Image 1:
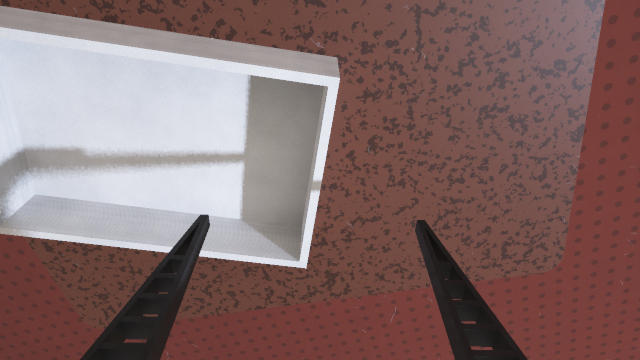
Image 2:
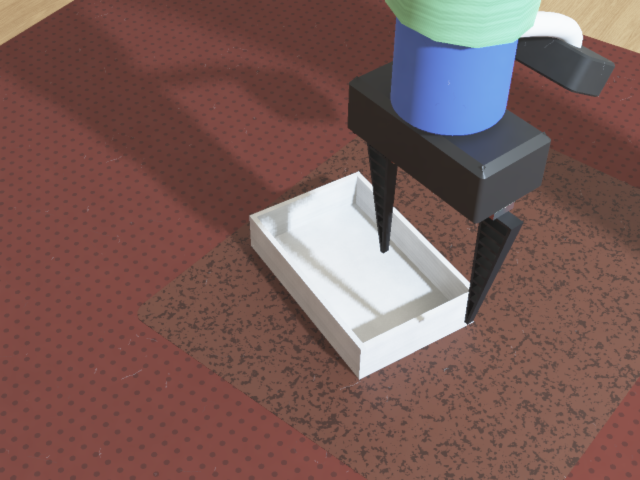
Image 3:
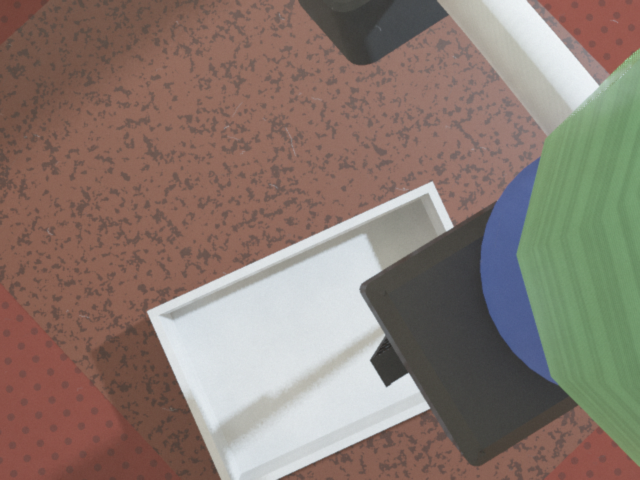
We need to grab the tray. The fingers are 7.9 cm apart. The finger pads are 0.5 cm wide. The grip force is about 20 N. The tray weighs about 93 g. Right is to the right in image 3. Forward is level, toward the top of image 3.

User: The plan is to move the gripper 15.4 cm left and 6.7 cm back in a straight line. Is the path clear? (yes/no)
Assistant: yes
